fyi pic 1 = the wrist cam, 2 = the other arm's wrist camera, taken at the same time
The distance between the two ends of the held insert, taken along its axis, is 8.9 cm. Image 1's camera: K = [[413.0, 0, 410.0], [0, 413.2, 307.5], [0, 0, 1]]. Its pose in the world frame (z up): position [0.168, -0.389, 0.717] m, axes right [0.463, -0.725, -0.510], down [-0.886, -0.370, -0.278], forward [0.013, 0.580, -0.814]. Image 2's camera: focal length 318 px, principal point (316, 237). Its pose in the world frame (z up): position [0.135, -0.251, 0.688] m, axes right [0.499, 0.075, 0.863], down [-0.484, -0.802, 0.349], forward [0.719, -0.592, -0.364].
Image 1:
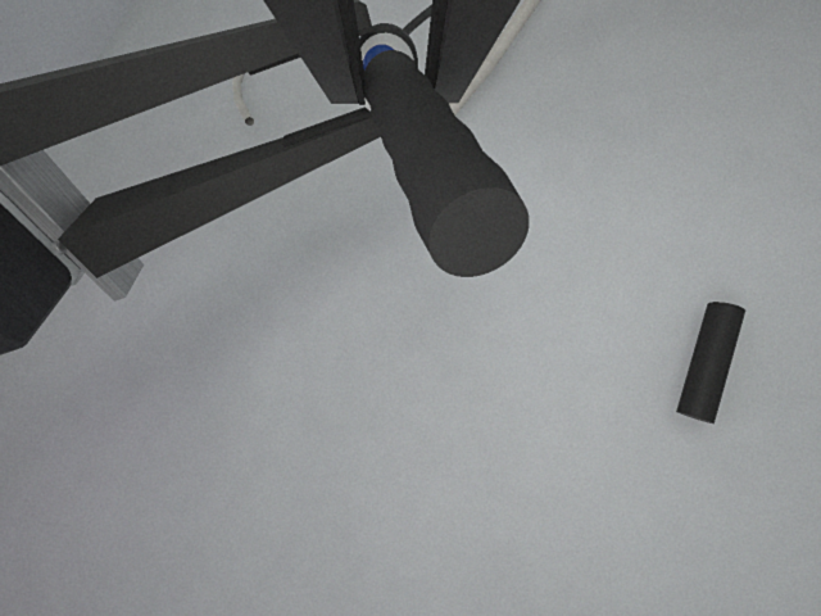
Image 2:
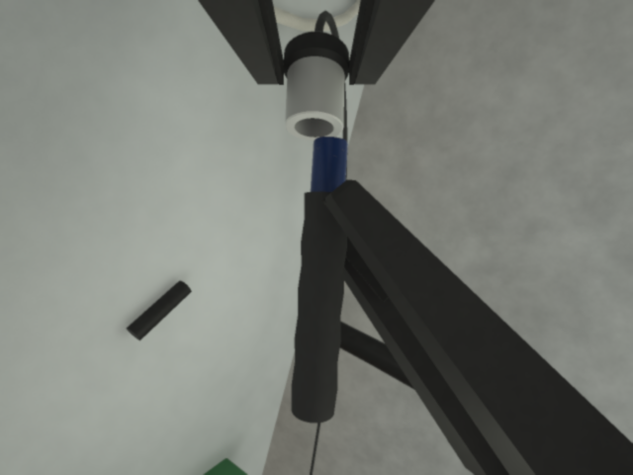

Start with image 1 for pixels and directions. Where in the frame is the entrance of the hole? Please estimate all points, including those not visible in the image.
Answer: (385, 83)
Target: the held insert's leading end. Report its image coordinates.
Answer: (381, 66)
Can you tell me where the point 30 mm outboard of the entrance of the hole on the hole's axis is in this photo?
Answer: (385, 118)
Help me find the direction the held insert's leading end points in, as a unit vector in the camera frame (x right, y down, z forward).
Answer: [-0.20, -0.67, 0.71]
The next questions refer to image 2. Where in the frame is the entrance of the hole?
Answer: (314, 128)
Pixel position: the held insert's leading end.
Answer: (330, 141)
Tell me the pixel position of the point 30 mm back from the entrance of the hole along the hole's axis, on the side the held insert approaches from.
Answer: (310, 216)
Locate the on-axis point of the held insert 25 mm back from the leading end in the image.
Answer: (325, 217)
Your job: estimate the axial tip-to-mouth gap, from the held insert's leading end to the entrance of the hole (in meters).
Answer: 0.0043
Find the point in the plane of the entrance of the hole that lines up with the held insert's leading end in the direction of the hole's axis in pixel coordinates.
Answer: (331, 129)
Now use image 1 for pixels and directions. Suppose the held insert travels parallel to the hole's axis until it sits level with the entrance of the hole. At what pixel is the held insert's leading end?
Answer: (381, 62)
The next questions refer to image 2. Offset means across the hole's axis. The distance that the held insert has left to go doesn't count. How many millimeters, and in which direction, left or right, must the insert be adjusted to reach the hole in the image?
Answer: 5.6 mm, left
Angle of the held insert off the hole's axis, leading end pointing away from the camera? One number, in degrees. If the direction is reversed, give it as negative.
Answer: -9
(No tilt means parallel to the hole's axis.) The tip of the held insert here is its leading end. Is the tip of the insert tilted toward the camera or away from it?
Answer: toward
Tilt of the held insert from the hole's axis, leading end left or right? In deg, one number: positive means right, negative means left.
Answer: +2
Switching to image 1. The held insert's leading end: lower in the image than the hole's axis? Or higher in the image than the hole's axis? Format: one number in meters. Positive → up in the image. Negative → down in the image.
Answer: +0.0056
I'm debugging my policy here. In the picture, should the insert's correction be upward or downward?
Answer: Downward
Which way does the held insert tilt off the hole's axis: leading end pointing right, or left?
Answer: Left
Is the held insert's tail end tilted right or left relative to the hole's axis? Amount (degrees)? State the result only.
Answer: 9 deg right
